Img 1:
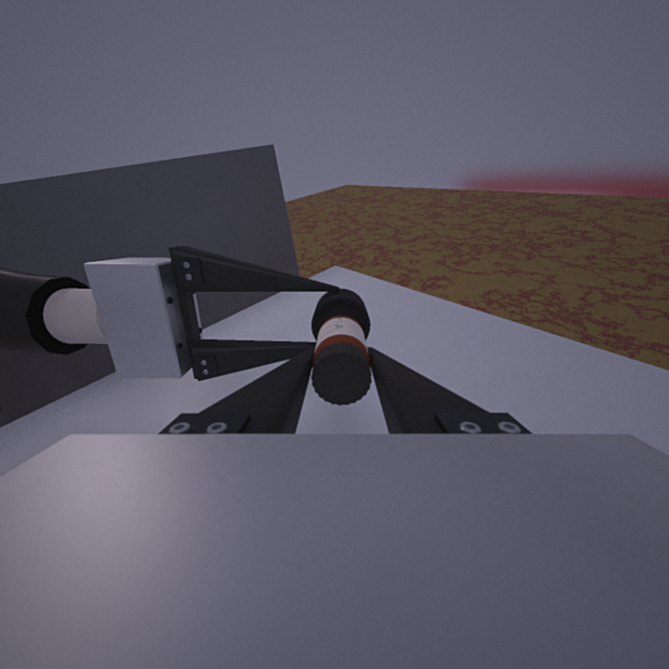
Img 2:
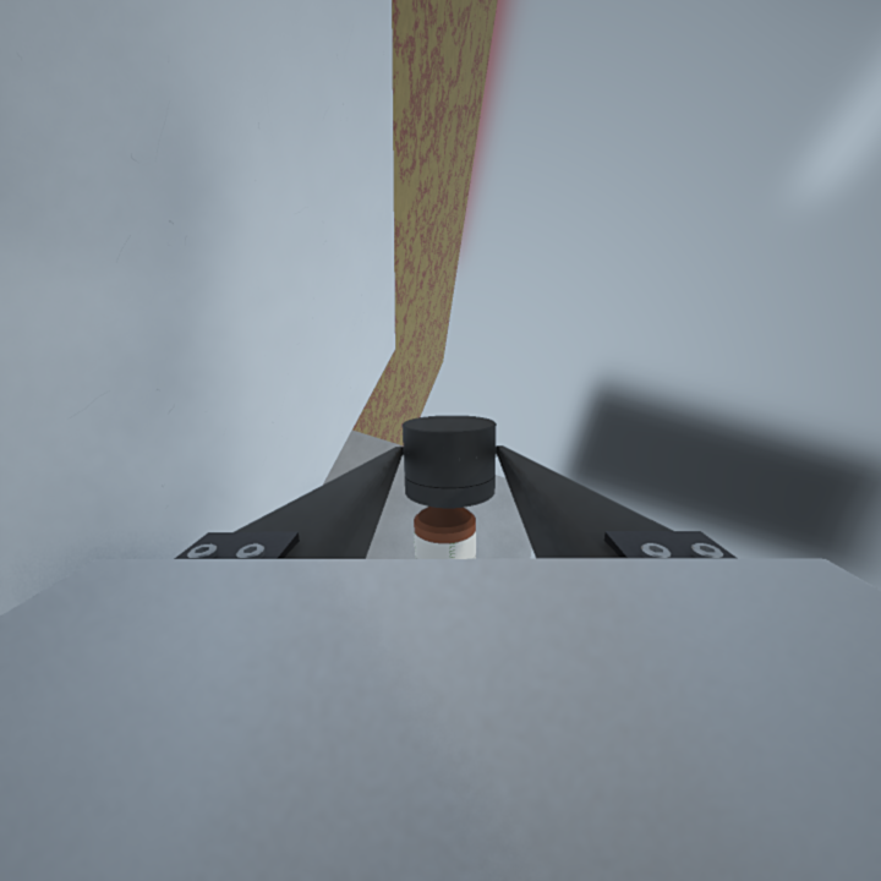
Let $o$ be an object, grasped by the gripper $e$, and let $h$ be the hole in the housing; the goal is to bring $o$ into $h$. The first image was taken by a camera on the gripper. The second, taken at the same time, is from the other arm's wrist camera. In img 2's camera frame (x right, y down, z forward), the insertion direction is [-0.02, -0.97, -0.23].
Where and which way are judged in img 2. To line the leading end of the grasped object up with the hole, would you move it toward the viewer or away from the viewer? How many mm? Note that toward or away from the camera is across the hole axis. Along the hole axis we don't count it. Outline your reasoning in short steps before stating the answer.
Img 2: leading end at (444, 514), hole at (449, 489)
Img 1: leading end at (341, 336), hole at (340, 326)
Let g be the gap along the axis, d the offset away from img 2's camera, and s the offset to the right in img 2
s ≈ -2.6 mm
In img 2 it looks 11.9 mm out along the axis: 0.93 g - 0.36 d = 11.9
In img 1 it looks 0.1 mm across the axis (right is positive): 1.0 d + 0.04 s = 0.1
Solving: g = 12.9 mm, d = 0.2 mm
=> Toward, 0.2 mm
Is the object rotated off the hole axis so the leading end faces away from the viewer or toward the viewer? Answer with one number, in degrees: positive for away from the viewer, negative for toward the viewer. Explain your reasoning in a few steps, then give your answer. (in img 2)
Leading end at (444, 514)
20 mm back along its center line: (445, 552)
If it were straight, that would be at (445, 552)
The difference has a component of 0.0 px away from the viewer
At about 1.09 px/mm, that's 0.0 / 1.09 = 0.0 mm
Its tail end leans asin(0.0 / 20) = 0° that way
=> 0
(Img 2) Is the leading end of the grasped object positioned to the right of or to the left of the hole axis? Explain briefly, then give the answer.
Leading end at (444, 514), hole at (449, 489)
Gap along the axis ≈ 12.8 mm
Pushed straight in, it lands at (444, 489)
Its miss has a component of 5.5 px to the left
Scale that way ≈ 2.12 px/mm
Offset = 5.5 / 2.12 = 2.6 mm
=> Left
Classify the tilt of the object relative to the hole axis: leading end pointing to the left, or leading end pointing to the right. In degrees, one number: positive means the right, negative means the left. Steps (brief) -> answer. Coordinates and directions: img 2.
Leading end at (444, 514)
20 mm back along its center line: (445, 552)
If it were straight, that would be at (445, 552)
The difference has a component of 0.0 px to the right
At about 2.03 px/mm, that's 0.0 / 2.03 = 0.0 mm
Its tail end leans asin(0.0 / 20) = 0° that way
=> 0
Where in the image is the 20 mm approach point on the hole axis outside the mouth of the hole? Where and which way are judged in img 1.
(340, 336)
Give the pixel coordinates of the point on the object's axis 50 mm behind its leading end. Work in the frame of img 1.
(341, 371)
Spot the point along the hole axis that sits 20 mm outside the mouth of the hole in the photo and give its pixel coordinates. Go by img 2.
(450, 528)
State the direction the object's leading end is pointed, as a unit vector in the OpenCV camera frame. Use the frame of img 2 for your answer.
[-0.02, -0.97, -0.23]
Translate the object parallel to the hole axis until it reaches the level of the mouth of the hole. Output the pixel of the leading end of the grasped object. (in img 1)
(340, 329)
